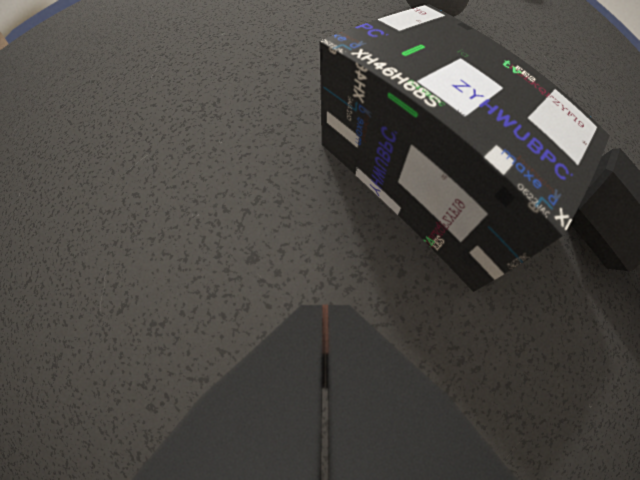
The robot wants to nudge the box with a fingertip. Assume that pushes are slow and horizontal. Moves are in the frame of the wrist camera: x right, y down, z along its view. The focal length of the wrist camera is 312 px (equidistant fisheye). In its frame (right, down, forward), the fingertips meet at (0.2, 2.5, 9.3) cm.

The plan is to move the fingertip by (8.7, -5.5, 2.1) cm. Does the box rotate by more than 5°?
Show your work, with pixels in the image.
The push goes from (325, 320) to (521, 171).
In the image, it goes mostly right.
The center of mass is at (459, 133). Projected to the push's height, it's at (455, 140).
The push's line passes below the center of mass.
Pushing right, below the center of mass, turns it counterclockwise.
Answer: Yes
